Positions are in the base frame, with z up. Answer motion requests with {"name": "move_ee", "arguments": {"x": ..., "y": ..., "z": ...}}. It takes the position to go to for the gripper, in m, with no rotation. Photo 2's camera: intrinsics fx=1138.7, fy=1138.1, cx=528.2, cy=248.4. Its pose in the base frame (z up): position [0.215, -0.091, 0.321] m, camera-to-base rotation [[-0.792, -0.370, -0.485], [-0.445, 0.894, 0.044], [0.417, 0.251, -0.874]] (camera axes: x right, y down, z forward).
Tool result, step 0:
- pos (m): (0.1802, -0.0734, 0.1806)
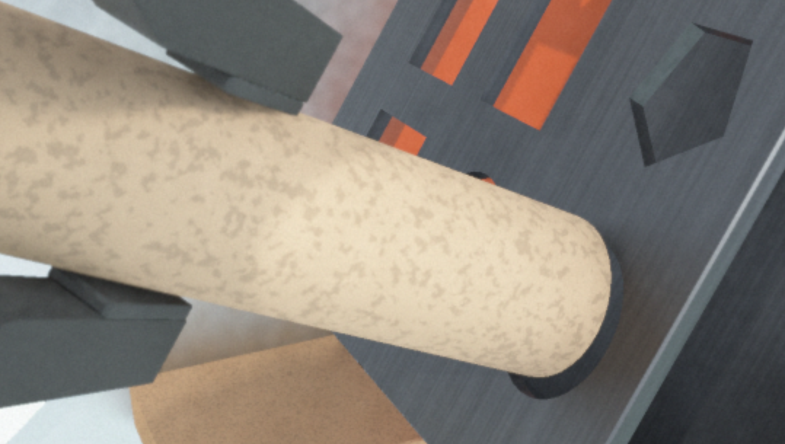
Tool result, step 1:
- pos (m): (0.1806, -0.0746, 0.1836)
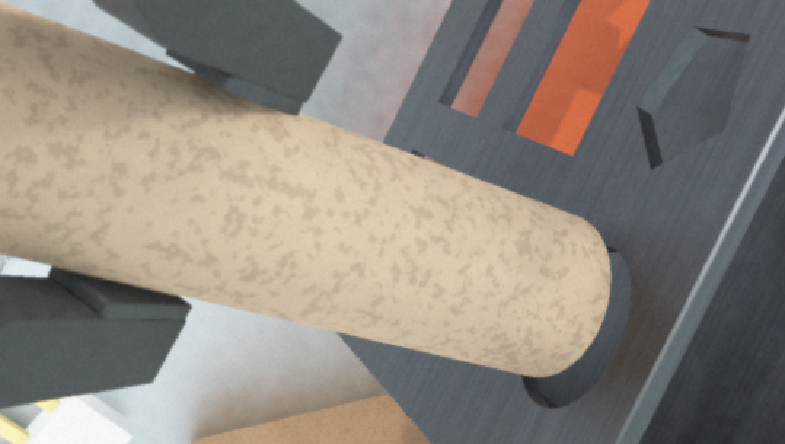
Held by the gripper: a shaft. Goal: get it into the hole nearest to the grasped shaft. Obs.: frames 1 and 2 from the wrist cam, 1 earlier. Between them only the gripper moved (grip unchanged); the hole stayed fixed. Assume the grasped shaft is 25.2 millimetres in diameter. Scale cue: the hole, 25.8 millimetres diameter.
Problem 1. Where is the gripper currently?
(0.1806, -0.0746, 0.1836)
